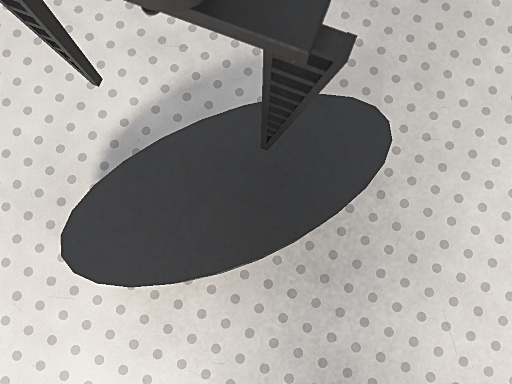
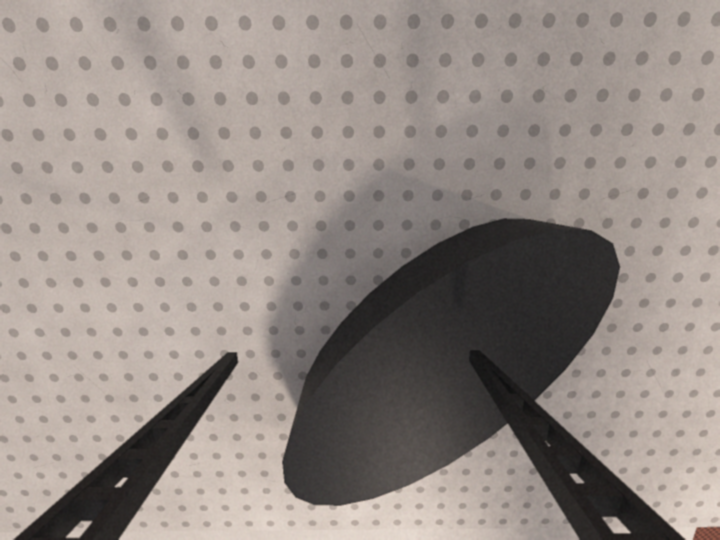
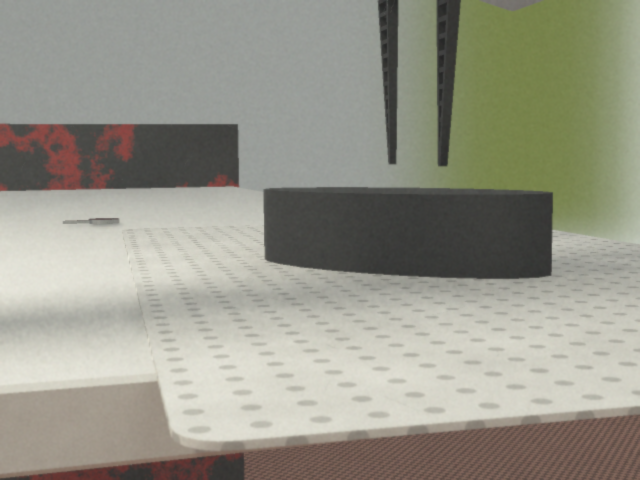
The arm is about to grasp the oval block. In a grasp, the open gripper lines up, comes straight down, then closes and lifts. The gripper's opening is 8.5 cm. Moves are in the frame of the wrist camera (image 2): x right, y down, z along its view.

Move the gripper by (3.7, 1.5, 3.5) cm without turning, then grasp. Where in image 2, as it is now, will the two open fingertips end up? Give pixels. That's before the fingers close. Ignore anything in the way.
(344, 366) and (519, 364)

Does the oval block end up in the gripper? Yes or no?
No

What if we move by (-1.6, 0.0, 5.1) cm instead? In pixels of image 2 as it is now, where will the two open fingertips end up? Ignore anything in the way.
(247, 329) and (405, 328)

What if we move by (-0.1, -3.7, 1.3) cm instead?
(248, 257) and (455, 255)
